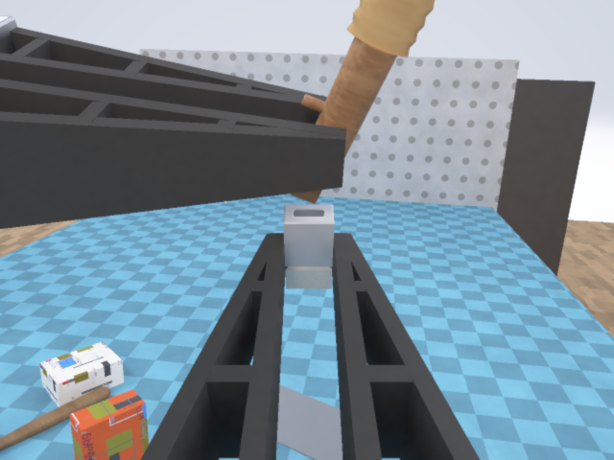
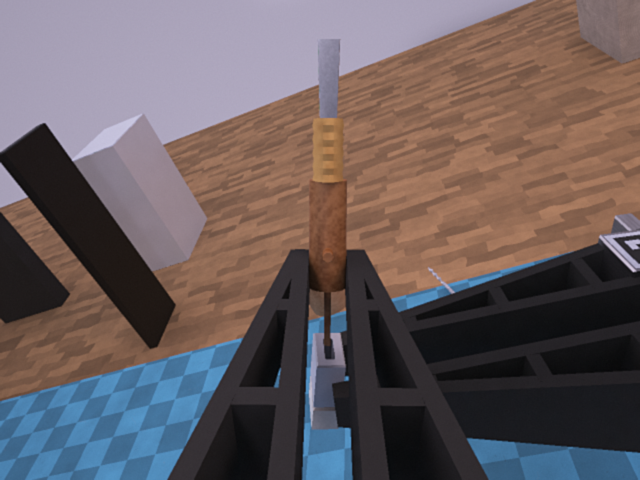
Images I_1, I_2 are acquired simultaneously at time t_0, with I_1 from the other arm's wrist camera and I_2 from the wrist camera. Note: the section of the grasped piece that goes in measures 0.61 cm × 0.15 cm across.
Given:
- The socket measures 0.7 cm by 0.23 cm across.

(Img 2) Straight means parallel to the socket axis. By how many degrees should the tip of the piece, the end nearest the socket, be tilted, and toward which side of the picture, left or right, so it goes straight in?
5° to the left

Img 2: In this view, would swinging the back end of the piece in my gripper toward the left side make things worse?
Yes

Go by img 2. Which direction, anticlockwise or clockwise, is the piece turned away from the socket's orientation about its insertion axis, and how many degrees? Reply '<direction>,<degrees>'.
clockwise,5

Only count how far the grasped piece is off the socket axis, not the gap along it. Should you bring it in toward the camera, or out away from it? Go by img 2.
Out away from it

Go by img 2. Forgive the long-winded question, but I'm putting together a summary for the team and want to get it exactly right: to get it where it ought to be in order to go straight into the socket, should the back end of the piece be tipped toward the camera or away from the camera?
Toward

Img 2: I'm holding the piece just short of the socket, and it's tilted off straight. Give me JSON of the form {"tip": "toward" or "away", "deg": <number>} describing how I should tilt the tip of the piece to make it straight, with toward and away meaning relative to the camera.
{"tip": "away", "deg": 21}
